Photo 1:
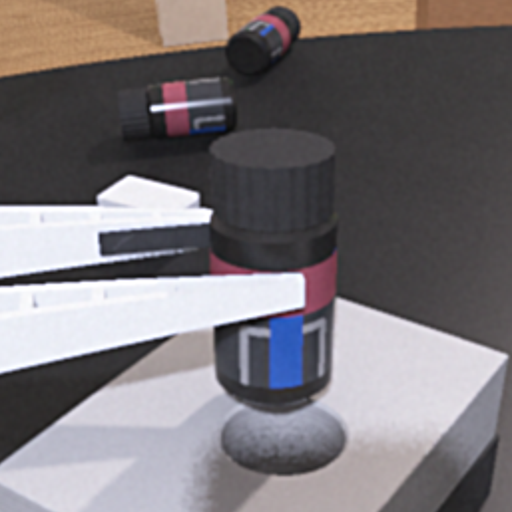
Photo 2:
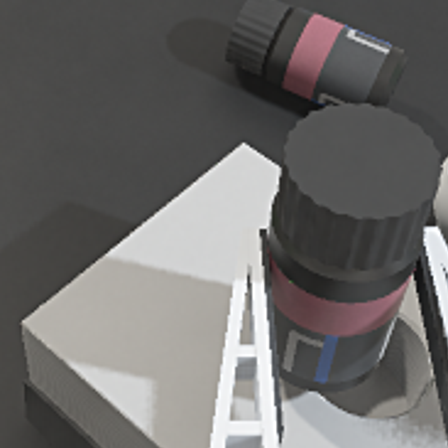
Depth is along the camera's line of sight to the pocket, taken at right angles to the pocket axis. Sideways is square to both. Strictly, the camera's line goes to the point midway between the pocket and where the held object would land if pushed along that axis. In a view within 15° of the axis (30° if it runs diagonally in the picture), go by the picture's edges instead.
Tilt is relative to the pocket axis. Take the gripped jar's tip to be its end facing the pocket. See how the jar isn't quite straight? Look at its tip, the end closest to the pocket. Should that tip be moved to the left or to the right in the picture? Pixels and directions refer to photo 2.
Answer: Left
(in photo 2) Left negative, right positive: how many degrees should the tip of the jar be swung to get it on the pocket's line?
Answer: -2°
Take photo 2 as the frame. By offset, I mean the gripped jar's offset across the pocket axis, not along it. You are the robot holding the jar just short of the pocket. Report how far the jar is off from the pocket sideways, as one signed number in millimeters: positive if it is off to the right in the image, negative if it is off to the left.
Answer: -9.6 mm
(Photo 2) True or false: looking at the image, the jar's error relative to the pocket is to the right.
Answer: False
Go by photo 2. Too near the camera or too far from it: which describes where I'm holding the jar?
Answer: Too near the camera.
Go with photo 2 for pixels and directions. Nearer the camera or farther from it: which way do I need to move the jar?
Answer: Farther from it.
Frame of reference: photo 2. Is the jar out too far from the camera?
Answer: No
